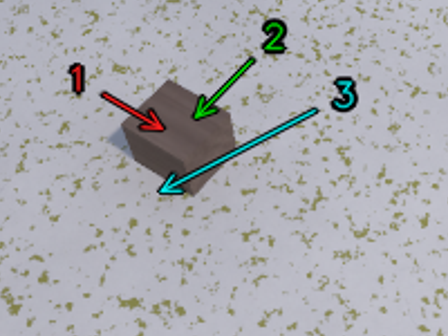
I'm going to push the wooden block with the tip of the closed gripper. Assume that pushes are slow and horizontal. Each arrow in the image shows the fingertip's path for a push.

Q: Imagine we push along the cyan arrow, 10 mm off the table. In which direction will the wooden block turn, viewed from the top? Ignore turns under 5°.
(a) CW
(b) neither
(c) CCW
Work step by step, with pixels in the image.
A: The push goes from [315, 110] to [161, 191].
In the image, it goes mostly left.
The center of mass is at [181, 137].
The push's line passes below the center of mass.
Pushing left, below the center of mass, turns it clockwise.
Answer: a
